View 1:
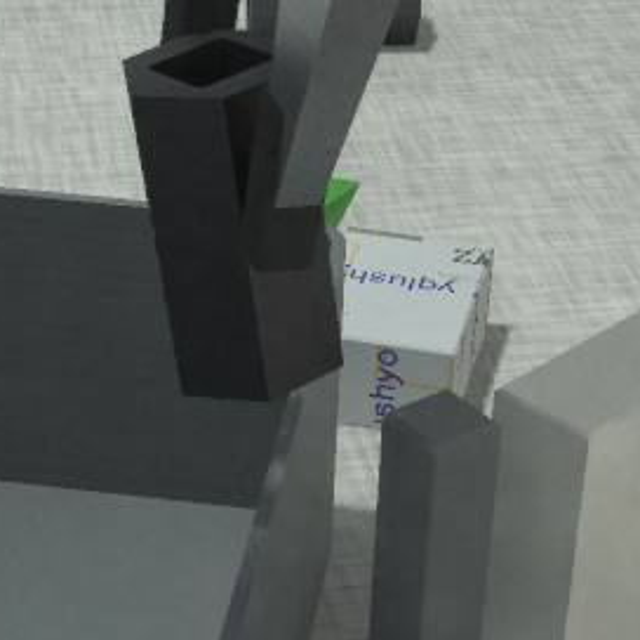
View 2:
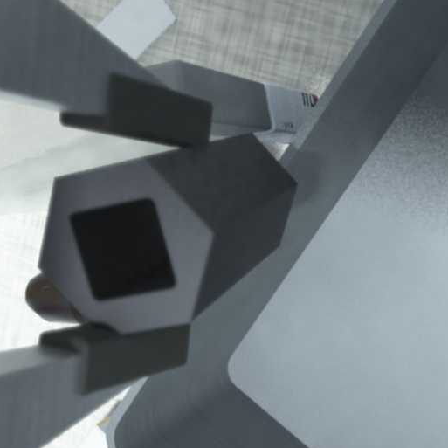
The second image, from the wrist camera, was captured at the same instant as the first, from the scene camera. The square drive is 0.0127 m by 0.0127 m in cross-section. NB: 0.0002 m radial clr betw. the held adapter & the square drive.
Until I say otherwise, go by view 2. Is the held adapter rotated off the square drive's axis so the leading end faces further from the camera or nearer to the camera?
Further

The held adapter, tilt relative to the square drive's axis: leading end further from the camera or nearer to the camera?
Further

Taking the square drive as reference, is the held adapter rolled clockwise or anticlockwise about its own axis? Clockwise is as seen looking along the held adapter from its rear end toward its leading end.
Anticlockwise

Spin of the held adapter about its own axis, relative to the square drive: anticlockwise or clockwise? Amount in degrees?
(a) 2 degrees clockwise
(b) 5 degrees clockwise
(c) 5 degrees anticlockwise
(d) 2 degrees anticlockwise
d
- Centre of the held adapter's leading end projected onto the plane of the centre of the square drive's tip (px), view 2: (240, 195)
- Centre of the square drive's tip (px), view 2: (155, 94)
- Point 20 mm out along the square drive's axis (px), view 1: (452, 293)

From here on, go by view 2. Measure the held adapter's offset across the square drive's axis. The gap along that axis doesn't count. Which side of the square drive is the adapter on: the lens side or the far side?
the lens side

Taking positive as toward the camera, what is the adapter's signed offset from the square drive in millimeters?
+20.2 mm
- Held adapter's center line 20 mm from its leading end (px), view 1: (238, 235)
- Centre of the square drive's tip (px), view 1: (442, 416)
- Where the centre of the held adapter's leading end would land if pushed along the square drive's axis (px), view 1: (257, 374)
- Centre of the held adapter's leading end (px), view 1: (257, 360)
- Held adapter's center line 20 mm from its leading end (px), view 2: (196, 215)
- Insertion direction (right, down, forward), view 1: [-0.02, 0.80, 0.59]
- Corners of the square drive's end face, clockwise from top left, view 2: (129, 73), (173, 63), (182, 115), (138, 124)
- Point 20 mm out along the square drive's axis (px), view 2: (93, 83)

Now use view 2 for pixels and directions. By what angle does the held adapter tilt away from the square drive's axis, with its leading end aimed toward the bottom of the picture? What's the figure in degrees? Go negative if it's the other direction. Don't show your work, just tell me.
-7

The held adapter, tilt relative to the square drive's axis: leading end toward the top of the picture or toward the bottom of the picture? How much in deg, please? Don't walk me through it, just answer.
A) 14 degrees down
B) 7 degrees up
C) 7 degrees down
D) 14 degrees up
B
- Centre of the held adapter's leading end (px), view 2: (235, 196)

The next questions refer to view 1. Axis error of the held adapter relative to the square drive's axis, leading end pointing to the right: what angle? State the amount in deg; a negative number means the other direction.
+9

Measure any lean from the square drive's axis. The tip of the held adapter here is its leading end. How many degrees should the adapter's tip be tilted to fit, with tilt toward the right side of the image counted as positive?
-9°
